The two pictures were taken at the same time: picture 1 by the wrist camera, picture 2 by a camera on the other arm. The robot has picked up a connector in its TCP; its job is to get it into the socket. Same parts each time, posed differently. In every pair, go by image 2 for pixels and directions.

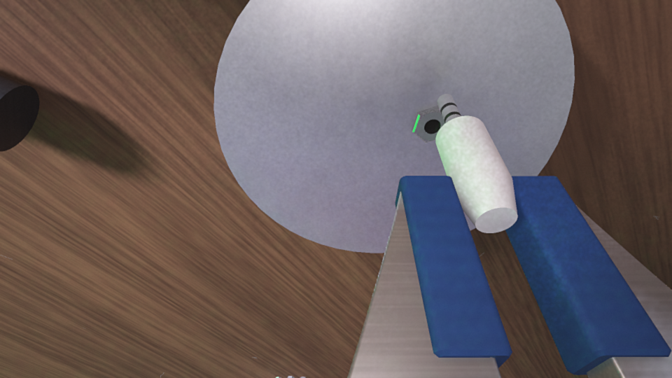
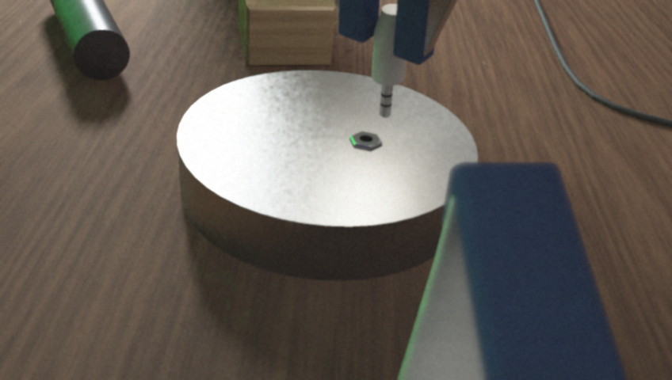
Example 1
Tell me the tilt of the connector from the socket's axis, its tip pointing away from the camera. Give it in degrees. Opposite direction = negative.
7
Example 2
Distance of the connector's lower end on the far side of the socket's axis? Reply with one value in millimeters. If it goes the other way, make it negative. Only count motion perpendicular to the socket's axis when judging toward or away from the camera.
7.9

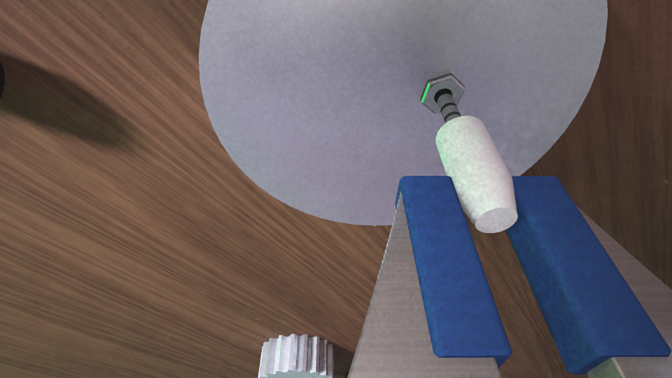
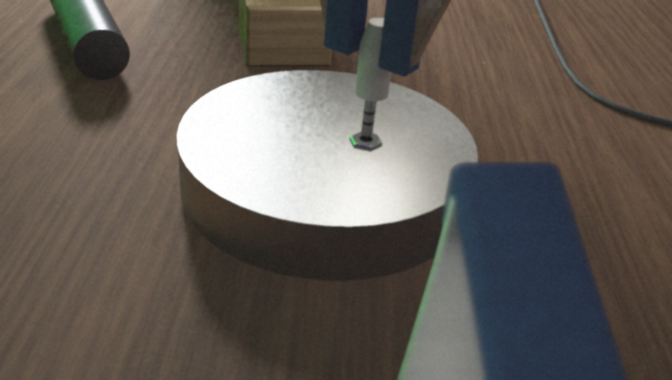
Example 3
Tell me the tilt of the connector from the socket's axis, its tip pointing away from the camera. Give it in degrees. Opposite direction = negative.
0
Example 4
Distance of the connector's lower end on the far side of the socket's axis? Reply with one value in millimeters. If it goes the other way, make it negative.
0.0
